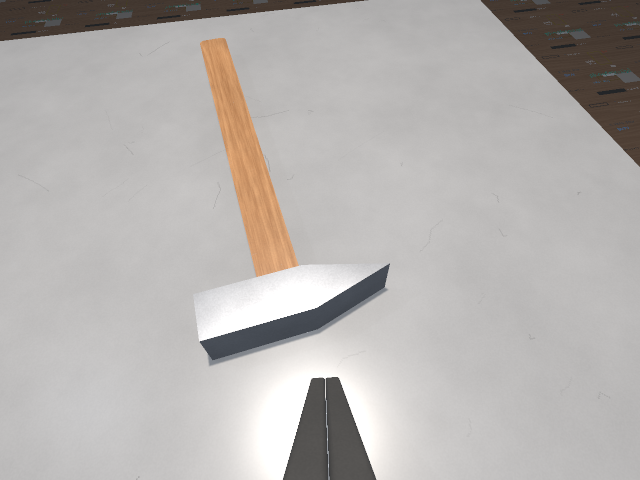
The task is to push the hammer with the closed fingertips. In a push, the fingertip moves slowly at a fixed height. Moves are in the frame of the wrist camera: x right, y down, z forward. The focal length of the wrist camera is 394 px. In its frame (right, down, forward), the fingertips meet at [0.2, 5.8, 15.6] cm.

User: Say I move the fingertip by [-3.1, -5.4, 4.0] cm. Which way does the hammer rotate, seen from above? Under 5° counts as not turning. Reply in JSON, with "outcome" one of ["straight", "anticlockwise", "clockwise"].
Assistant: {"outcome": "straight"}
